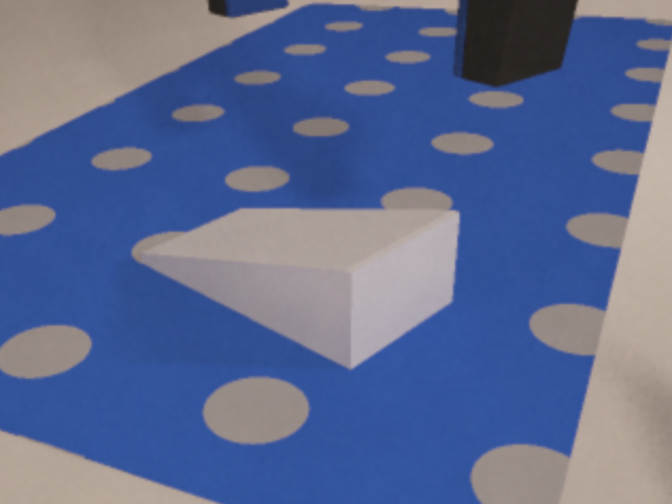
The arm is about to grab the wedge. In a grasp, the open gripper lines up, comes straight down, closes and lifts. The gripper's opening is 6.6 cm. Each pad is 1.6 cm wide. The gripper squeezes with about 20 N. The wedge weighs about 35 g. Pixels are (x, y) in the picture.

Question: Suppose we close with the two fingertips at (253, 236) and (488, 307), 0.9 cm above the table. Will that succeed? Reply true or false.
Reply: false
